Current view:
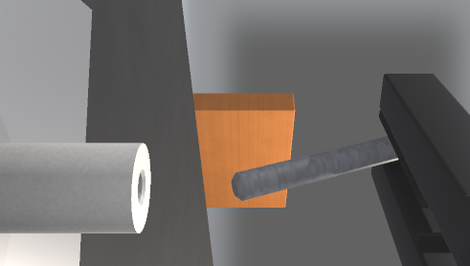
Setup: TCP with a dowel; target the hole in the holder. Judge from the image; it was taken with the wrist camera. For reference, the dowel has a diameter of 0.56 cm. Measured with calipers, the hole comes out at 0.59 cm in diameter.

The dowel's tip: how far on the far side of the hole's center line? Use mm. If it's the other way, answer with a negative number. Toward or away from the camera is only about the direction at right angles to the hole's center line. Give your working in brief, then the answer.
Tip at [234, 187], hole at [141, 187]
Gap along the axis ≈ 18.2 mm
Pushed straight in, it lands at [141, 187]
Its miss has a component of 0.1 px closer to the camera
Scale that way ≈ 1.09 px/mm
Offset = 0.1 / 1.09 = 0.1 mm
Answer: -0.1
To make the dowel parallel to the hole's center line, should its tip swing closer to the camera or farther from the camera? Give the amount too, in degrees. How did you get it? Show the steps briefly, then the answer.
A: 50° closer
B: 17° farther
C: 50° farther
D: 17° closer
If it were straight, the dowel would be seen about 88° from end-on
It's seen about 105° from end-on
Its rear end leans 105 - 88 = 17° farther from the camera, so its tip points closer to the camera
Answer: B
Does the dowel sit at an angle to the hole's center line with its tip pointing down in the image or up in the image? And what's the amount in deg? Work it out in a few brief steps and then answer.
Tip at [234, 187]
30 mm back along its center line: [364, 155]
If it were straight, that would be at [387, 187]
The difference has a component of 34.1 px up in the image
At about 4.96 px/mm, that's 34.1 / 4.96 = 6.9 mm
Its rear end leans asin(6.9 / 30) = 13° that way, so its tip points down in the image
Answer: down, 13°
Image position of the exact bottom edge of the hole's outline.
[141, 202]
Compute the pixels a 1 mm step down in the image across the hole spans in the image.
5.2
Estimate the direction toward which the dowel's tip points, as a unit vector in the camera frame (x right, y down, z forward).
[-0.93, 0.16, -0.34]
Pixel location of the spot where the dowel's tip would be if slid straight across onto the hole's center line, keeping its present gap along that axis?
[234, 187]
